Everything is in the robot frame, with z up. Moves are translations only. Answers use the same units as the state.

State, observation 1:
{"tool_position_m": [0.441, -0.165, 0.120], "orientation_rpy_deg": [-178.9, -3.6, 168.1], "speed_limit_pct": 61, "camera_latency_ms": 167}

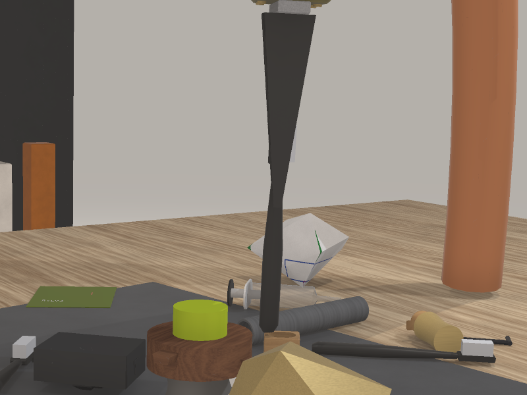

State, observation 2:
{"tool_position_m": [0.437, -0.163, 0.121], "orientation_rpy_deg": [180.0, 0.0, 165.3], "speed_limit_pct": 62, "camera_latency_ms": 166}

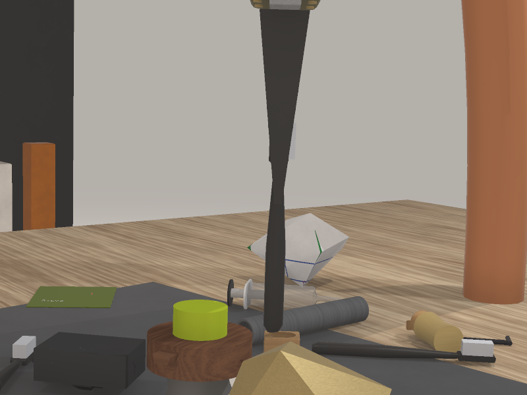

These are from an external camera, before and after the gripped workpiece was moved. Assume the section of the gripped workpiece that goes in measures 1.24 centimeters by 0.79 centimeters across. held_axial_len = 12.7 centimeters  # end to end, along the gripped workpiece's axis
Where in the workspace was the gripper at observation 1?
[0.441, -0.165, 0.120]

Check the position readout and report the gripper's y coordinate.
-0.163 m
